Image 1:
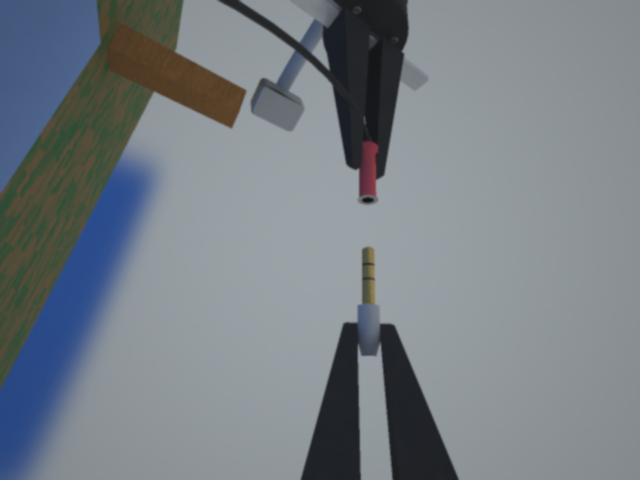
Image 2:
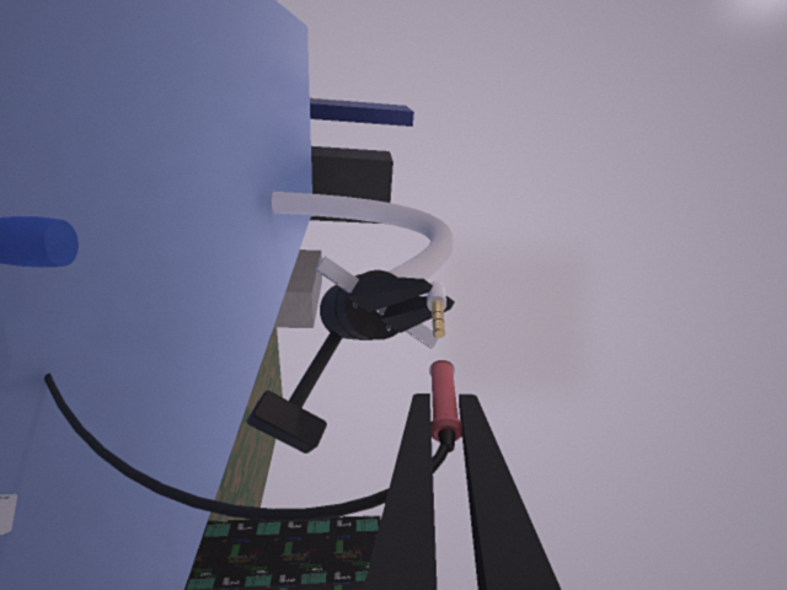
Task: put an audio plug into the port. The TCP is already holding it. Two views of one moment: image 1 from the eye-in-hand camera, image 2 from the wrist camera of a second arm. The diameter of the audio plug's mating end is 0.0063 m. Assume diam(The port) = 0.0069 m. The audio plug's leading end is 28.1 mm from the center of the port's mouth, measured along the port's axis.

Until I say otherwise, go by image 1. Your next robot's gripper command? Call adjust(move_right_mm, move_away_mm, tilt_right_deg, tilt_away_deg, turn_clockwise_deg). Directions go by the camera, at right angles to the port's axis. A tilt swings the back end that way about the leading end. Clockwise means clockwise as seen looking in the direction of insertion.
adjust(0.0, 0.0, 0, 0, 0)
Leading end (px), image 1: (368, 248)
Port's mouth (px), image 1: (367, 200)
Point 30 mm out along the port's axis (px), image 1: (368, 251)
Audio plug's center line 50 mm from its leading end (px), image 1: (368, 349)
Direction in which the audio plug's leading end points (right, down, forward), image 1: [0.04, -0.93, 0.35]
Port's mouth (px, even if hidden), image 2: (441, 370)
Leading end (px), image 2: (439, 334)
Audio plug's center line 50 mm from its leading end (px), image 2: (435, 288)
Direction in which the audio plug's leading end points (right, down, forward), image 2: [-0.05, 0.48, -0.88]
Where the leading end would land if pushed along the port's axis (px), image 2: (441, 370)
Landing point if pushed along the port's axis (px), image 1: (367, 200)

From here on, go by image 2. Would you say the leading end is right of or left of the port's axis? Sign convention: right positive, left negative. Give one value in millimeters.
0.0

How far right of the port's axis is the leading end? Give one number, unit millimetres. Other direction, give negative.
0.0
